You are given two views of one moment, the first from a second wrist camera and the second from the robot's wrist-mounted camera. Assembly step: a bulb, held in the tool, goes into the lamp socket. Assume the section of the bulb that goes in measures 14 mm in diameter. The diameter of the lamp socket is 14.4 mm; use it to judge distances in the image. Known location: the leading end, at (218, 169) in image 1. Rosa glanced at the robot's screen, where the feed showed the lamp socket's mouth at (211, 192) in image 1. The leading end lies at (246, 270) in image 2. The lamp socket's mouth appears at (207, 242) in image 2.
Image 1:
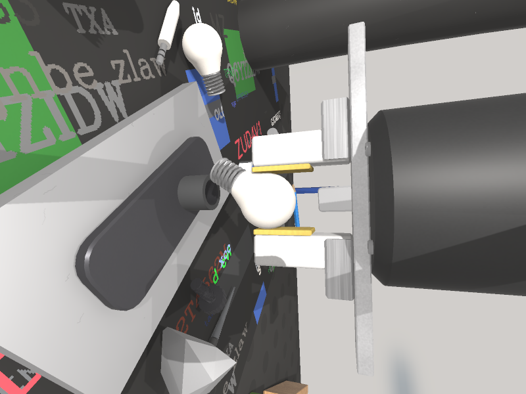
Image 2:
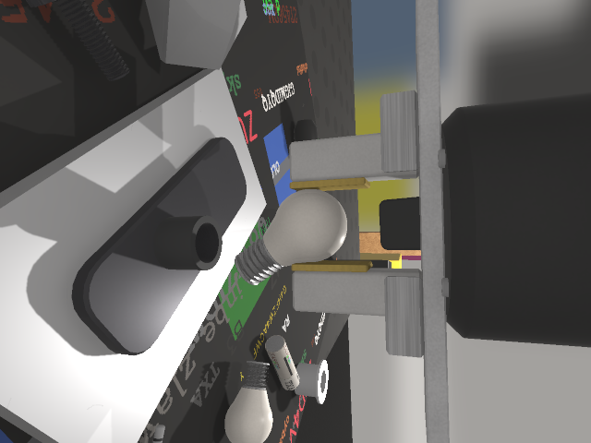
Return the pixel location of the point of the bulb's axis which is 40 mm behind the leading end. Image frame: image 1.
(285, 212)

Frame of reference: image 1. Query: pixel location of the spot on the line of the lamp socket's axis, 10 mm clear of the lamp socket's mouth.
(228, 191)

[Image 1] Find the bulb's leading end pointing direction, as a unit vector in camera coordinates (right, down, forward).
[-0.80, -0.52, 0.29]

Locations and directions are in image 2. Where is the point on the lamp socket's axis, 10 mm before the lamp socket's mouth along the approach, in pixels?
(232, 242)

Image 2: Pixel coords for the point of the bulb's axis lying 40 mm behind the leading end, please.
(333, 209)

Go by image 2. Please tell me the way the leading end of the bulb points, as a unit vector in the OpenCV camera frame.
[-0.80, 0.56, 0.23]

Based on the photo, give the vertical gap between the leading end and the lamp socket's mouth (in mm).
9.7 mm

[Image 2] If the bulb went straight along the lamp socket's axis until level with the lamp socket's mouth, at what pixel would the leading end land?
(223, 269)

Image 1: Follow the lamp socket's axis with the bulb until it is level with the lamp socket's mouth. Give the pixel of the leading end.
(201, 170)

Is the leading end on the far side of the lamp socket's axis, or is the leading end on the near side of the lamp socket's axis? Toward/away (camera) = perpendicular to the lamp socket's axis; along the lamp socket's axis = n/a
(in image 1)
near side

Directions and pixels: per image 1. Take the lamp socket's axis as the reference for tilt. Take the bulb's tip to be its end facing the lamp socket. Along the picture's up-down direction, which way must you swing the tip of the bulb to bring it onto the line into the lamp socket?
Downward

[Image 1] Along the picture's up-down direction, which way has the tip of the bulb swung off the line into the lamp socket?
Upward

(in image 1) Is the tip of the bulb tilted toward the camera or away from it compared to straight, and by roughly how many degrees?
Away from the camera, 5°

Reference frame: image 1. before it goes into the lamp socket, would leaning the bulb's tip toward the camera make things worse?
no

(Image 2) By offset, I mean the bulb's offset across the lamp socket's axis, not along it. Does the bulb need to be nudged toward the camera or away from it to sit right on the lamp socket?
Toward it

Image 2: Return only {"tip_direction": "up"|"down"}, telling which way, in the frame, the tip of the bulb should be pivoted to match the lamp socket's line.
{"tip_direction": "up"}
